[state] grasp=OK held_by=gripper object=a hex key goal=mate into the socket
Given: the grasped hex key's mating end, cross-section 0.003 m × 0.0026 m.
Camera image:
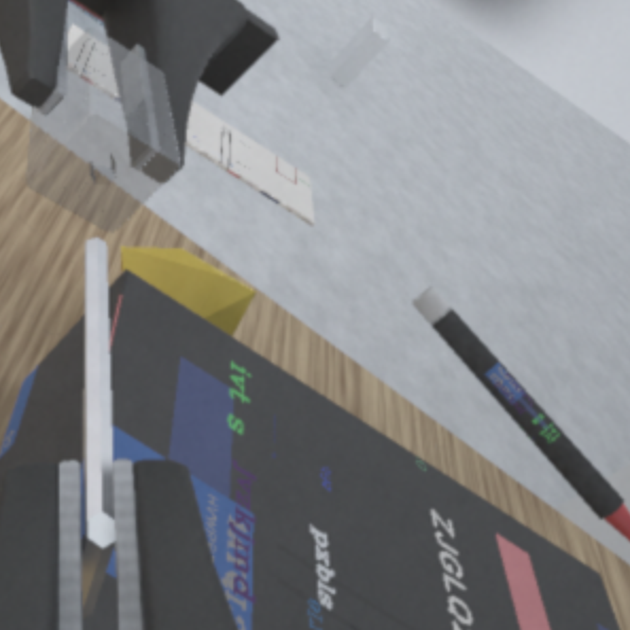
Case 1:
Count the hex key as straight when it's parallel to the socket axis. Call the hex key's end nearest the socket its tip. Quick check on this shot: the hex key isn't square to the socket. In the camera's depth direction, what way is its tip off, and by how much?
Toward the camera, 2.2°
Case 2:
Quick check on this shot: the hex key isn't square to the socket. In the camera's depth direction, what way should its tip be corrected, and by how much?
Away from the camera, 2.2°
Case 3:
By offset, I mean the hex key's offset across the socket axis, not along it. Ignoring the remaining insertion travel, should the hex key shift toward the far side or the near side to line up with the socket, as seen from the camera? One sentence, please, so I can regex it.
It should shift toward the far side.
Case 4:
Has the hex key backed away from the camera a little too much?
No
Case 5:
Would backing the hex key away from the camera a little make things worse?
No
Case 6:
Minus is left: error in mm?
-1 mm
